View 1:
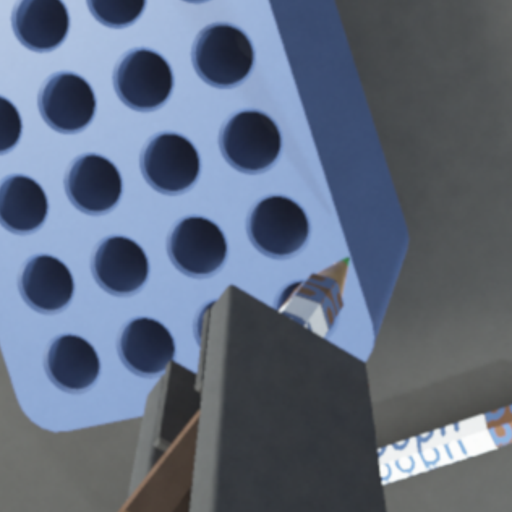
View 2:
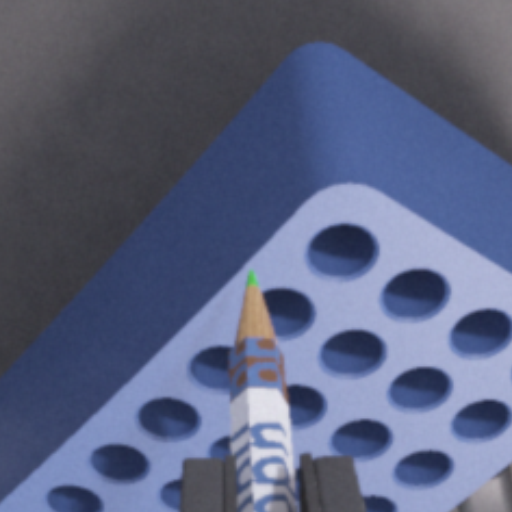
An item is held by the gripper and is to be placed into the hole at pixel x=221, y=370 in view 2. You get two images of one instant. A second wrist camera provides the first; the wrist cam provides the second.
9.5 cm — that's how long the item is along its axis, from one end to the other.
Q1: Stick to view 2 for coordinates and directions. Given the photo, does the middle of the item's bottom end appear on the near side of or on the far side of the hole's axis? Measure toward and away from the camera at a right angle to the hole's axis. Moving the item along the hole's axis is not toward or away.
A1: Near side

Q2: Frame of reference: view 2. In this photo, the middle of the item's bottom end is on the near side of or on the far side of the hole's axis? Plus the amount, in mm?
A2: Near side, 25.7 mm

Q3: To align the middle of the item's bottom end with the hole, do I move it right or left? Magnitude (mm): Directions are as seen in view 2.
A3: Left, 5.2 mm

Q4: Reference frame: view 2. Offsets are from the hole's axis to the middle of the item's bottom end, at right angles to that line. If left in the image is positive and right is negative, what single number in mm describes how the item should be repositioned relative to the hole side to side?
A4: +5.2 mm

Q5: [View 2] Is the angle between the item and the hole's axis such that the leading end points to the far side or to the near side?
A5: Near side

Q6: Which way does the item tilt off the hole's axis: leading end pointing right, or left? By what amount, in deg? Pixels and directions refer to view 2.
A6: Left, 1°
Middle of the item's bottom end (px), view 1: (347, 258)
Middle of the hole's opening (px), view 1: (250, 141)
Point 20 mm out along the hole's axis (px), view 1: (217, 170)
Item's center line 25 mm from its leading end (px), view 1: (309, 311)
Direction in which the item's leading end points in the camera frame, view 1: [0.31, -0.07, 0.95]
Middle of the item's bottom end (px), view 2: (251, 271)
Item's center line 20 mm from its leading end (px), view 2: (256, 360)
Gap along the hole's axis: 4.3 mm
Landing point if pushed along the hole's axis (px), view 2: (250, 255)
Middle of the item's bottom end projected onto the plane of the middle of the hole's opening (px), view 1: (351, 250)

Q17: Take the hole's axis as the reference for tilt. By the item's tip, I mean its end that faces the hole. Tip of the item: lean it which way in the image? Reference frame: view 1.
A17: Left

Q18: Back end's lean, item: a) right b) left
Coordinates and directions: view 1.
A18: b
